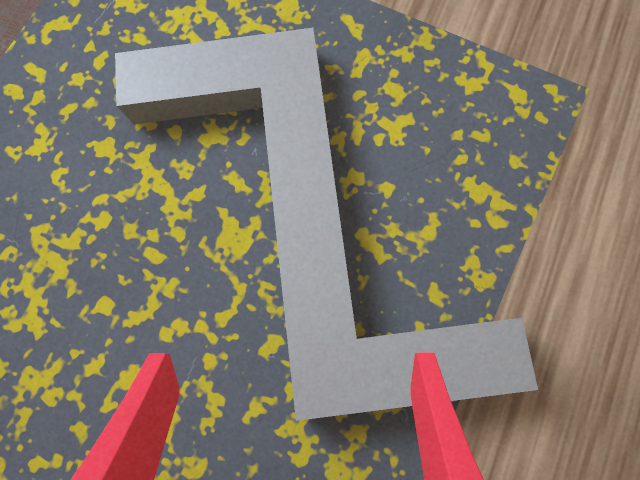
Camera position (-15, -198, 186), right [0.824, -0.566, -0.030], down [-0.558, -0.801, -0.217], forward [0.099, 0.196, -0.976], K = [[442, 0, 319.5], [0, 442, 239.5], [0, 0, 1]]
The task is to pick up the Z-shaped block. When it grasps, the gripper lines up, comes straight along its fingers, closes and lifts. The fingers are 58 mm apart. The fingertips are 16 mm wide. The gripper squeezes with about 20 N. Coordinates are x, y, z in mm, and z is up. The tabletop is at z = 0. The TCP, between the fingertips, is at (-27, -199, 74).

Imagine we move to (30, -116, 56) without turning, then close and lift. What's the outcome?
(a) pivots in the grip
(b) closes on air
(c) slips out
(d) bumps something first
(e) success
b

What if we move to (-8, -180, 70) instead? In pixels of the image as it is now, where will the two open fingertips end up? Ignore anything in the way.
(205, 265) and (424, 263)

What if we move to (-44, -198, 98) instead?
(51, 428) and (359, 429)

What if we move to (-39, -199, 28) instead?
(192, 380) and (361, 380)

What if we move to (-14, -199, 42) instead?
(244, 340) and (427, 339)

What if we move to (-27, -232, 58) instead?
(257, 472) and (477, 474)

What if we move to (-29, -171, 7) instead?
(195, 302) and (338, 301)
